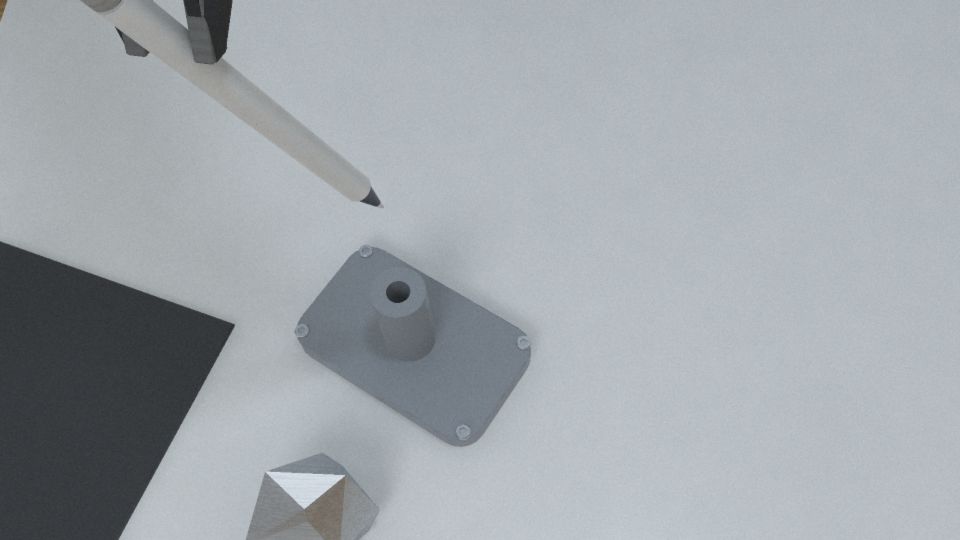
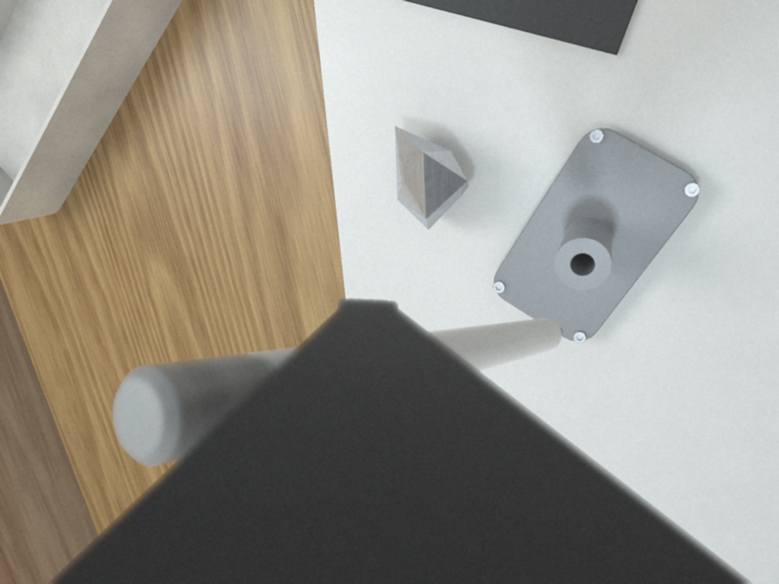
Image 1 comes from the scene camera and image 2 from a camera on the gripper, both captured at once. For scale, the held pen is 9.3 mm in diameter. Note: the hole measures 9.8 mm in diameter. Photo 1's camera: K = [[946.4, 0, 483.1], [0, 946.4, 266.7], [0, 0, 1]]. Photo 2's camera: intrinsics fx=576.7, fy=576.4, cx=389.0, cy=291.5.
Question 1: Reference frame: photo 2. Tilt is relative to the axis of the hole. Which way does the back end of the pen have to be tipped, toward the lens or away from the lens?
Away from the lens
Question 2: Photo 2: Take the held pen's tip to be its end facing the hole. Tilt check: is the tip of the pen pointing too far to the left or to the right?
right
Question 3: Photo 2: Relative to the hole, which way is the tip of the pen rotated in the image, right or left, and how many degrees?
Right, 13.4 degrees
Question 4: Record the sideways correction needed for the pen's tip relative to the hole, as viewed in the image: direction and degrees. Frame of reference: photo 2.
Left, 13.4°
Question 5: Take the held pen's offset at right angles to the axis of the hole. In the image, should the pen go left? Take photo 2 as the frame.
No
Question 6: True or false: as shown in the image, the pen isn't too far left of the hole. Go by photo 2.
False
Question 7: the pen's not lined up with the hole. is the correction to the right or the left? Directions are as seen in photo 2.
to the right
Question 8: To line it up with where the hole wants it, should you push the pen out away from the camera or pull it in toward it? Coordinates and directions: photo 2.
Pull in
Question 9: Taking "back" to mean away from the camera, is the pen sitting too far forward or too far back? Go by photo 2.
too far back
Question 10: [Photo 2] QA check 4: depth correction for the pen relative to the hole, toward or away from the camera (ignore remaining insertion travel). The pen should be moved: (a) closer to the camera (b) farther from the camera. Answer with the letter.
a
